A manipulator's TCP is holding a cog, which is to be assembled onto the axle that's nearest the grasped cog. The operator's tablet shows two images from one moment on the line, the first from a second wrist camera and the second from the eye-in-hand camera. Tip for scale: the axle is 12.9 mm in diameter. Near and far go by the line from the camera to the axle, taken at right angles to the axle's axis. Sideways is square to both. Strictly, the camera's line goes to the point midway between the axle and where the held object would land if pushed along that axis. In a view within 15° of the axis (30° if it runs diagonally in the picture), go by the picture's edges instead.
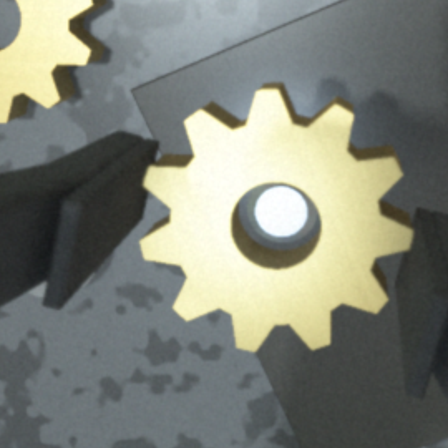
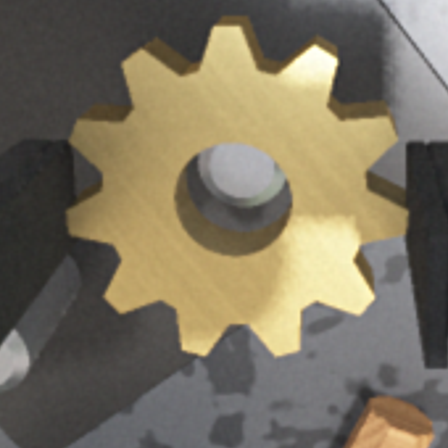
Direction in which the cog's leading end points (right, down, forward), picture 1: [0.00, -0.19, 0.98]
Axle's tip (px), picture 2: (241, 167)
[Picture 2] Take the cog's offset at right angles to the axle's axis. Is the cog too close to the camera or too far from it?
Too far
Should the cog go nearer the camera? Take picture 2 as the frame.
Yes
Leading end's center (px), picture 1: (281, 208)
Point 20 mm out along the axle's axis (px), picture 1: (268, 248)
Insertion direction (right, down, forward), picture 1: [0.00, -0.19, 0.98]
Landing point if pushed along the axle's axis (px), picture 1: (282, 205)
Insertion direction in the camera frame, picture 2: [0.00, -0.19, 0.98]
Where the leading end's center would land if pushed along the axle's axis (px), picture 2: (242, 175)
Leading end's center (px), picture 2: (240, 179)
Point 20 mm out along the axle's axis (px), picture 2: (226, 210)
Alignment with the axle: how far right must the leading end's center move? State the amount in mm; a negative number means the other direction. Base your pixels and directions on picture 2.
-0.4
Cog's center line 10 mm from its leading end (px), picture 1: (275, 225)
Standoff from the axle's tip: 2.0 mm
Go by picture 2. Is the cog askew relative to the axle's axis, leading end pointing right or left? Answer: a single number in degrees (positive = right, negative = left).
0
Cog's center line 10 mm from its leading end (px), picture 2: (233, 200)
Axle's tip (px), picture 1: (281, 211)
